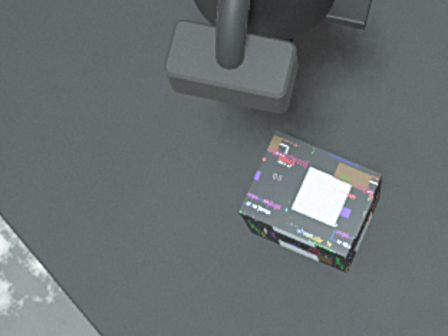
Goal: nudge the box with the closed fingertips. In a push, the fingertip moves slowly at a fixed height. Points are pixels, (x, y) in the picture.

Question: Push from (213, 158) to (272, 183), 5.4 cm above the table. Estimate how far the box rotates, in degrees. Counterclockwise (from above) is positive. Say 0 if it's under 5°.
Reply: 0
